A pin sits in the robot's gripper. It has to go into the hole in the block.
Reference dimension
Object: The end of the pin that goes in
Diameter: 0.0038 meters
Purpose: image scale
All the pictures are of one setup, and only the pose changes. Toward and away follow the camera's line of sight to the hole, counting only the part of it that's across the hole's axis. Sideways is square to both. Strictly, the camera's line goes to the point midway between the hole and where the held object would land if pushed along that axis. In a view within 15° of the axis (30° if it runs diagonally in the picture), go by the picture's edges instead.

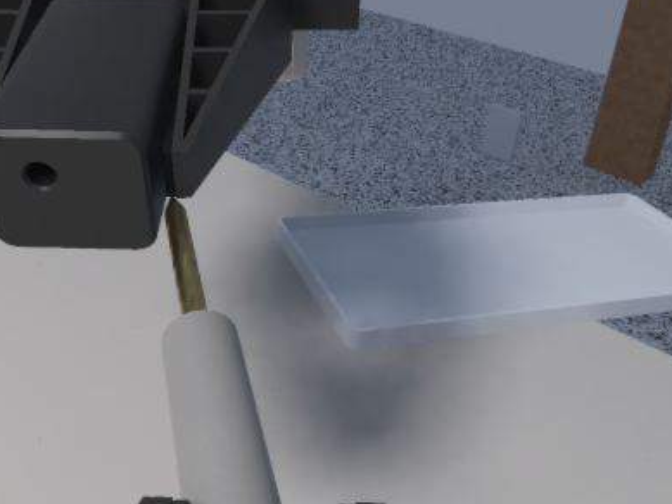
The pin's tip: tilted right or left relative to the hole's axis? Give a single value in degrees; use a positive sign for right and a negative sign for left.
-10

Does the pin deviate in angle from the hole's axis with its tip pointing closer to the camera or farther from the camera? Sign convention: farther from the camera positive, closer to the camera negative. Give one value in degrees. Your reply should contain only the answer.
12

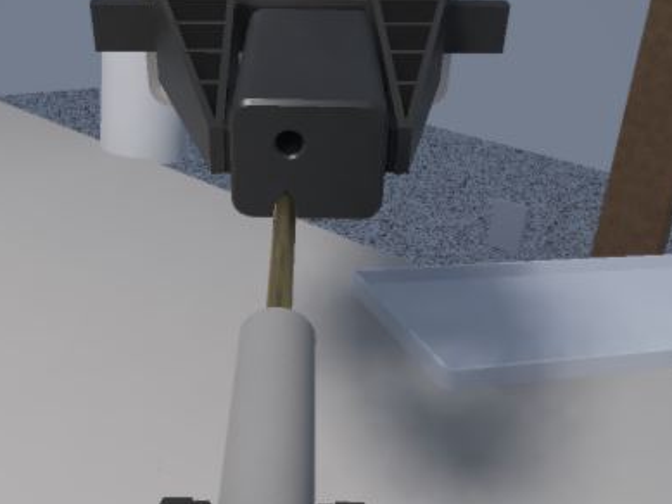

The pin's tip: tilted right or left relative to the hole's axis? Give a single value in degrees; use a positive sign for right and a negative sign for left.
0

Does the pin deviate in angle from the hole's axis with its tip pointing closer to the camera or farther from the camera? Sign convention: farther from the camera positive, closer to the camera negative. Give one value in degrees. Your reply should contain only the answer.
0
